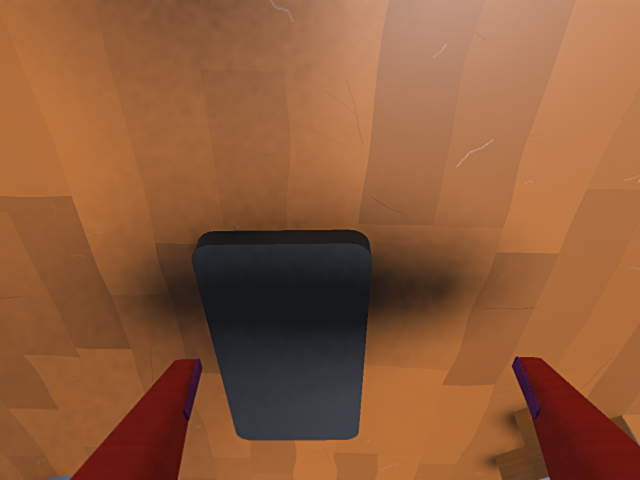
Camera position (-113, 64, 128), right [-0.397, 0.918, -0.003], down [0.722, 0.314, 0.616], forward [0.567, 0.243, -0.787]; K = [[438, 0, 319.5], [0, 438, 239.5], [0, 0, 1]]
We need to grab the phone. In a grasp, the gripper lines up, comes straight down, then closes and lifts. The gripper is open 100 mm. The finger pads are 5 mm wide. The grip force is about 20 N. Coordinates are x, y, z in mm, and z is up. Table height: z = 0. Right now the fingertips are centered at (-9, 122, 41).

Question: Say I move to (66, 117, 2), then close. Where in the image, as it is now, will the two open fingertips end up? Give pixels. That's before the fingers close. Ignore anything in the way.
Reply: (172, 380) and (377, 379)

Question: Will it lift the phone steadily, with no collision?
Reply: Yes
